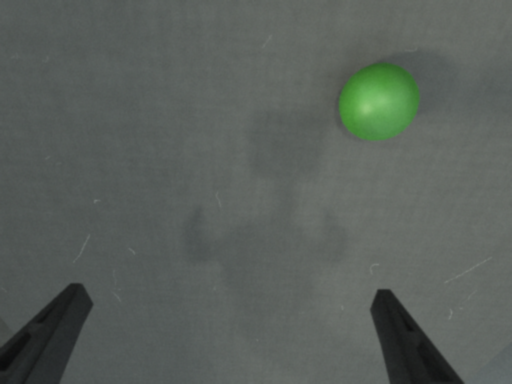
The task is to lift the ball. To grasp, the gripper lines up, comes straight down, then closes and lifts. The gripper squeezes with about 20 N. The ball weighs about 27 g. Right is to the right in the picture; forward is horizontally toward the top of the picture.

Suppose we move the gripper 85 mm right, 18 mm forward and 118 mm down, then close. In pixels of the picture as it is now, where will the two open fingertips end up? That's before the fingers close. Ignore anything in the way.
[311, 107] and [468, 108]

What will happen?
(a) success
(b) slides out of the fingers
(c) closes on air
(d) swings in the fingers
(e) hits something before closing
a

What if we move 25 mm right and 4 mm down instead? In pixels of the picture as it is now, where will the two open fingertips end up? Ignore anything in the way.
[167, 284] and [444, 290]

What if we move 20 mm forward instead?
[65, 251] and [389, 257]

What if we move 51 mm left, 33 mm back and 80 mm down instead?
[85, 209] and [237, 211]

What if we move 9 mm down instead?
[101, 270] and [365, 275]

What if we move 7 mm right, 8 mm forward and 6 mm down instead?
[110, 263] and [393, 268]

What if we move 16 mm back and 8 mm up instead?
[94, 341] and [370, 348]
